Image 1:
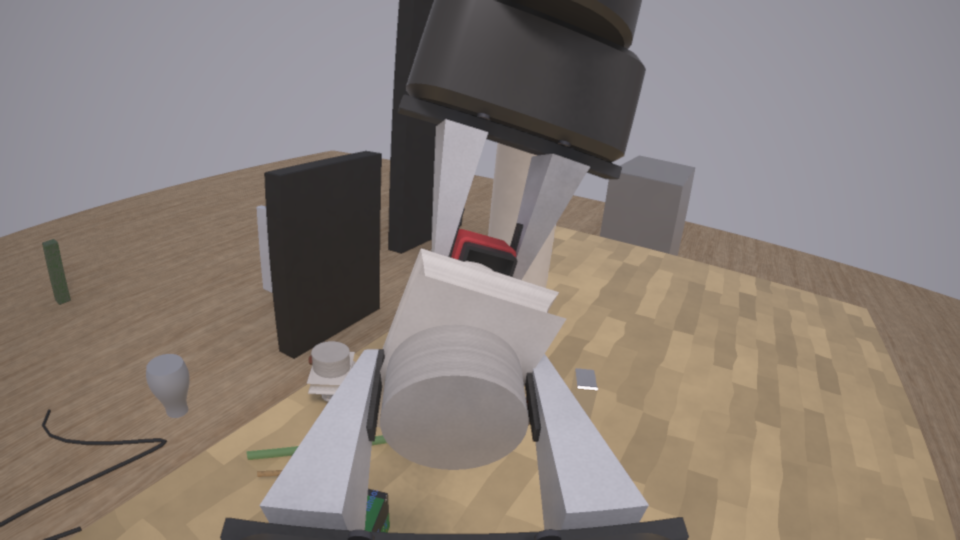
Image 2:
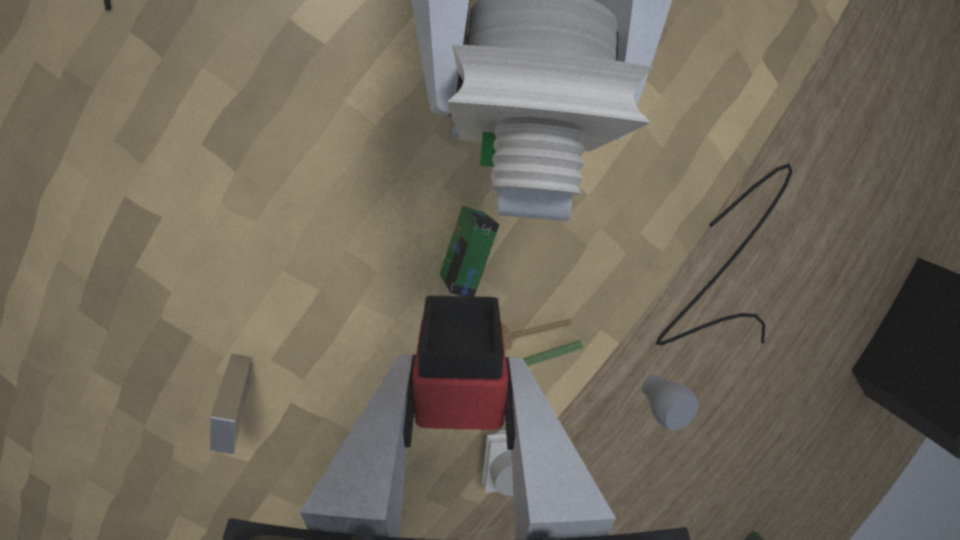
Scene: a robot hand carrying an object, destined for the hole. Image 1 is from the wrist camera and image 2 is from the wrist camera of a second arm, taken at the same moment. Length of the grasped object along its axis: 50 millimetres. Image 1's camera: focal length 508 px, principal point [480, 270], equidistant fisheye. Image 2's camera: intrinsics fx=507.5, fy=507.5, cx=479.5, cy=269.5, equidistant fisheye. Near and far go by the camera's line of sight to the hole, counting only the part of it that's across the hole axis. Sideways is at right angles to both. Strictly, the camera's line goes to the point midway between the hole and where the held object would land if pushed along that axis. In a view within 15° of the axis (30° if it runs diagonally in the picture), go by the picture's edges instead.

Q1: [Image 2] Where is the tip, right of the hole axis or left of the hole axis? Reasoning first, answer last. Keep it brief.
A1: Tip at [529, 216], hole at [461, 322]
Gap along the axis ≈ 30.3 mm
Pushed straight in, it lands at [520, 324]
Its miss has a component of 58.8 px right
Scale that way ≈ 3.78 px/mm
Offset = 58.8 / 3.78 = 15.6 mm
Final answer: Right
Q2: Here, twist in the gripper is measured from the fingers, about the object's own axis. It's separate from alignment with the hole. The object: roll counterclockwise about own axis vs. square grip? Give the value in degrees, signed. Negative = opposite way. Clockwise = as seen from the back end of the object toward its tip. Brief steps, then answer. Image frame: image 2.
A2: Across its tip, its midline runs from [498, 214] to [560, 219]
Square in the fingers, that would run from [500, 214] to [556, 218]
So it's rolled about 20° clockwise
Final answer: -20
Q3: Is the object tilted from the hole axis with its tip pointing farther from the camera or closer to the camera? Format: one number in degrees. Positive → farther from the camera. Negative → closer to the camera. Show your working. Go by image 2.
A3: If it were straight, the object would be seen about 71° from end-on
It's seen about 89° from end-on
Its back end leans 89 - 71 = 18° farther from the camera, so its tip points closer to the camera
Final answer: -18
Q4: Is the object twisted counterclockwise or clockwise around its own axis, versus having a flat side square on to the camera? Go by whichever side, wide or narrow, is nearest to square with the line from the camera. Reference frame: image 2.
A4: Counterclockwise
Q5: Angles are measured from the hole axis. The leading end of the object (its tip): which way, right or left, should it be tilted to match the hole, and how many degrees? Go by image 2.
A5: Right, 2°
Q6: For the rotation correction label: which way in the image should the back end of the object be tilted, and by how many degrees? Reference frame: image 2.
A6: Left, 2°
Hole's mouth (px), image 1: [481, 288]
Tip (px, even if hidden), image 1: [454, 306]
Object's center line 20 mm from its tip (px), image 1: [454, 347]
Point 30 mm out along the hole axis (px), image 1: [498, 317]
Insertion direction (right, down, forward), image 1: [-0.18, -0.29, 0.94]
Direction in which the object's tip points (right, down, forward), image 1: [-0.04, -0.55, 0.84]
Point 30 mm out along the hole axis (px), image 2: [464, 215]
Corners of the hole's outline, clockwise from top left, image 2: [430, 297], [493, 299], [498, 352], [423, 350]
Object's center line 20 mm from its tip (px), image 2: [535, 134]
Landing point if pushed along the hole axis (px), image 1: [443, 277]
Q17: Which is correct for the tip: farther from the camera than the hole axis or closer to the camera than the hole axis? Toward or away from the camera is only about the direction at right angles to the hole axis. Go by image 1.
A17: Closer
